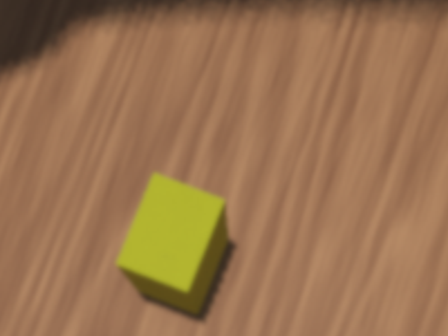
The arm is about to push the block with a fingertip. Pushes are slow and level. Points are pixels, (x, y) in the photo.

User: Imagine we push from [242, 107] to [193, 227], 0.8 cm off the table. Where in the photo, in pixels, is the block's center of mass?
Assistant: [177, 249]

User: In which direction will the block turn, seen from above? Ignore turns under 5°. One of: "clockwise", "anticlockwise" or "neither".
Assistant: neither
